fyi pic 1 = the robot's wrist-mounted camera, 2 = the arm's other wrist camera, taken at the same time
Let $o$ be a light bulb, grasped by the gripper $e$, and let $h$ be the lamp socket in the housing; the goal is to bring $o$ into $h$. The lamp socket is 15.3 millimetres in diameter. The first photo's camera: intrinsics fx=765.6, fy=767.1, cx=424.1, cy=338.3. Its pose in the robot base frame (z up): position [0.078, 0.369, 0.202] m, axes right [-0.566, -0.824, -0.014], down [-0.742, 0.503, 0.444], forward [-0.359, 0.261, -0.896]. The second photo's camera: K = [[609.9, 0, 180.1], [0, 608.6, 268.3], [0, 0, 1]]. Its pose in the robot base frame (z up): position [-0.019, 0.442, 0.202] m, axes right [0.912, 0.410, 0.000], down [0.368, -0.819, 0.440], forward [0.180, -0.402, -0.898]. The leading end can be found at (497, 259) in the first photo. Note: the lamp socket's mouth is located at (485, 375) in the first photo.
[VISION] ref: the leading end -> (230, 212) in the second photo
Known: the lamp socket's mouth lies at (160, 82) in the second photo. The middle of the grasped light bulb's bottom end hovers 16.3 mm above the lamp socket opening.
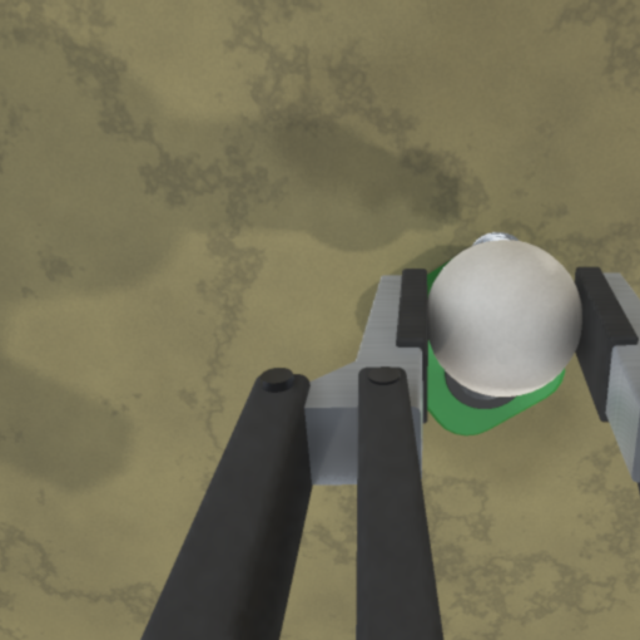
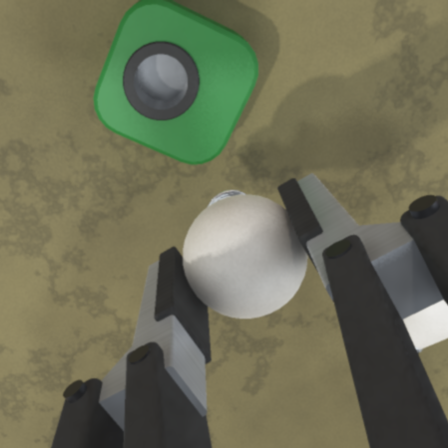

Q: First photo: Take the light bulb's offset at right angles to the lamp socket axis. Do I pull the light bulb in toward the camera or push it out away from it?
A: Push it out away from the camera, 38 mm.
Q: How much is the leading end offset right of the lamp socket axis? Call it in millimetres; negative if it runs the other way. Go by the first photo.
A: 7
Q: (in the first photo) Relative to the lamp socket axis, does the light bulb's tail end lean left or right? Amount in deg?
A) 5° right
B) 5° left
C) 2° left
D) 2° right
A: C
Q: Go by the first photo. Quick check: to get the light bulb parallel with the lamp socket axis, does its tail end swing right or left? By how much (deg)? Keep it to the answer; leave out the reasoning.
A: Right, 2°
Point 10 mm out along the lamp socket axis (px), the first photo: (488, 394)
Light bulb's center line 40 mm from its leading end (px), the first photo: (505, 338)
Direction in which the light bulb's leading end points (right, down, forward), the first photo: [0.05, -0.44, 0.89]
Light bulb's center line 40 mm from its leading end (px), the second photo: (249, 272)
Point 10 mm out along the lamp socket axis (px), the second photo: (159, 88)
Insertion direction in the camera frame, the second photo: [0.00, -0.44, 0.90]
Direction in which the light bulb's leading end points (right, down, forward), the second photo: [-0.03, -0.42, 0.91]
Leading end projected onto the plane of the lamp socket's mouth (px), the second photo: (226, 193)
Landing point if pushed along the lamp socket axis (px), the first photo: (492, 236)
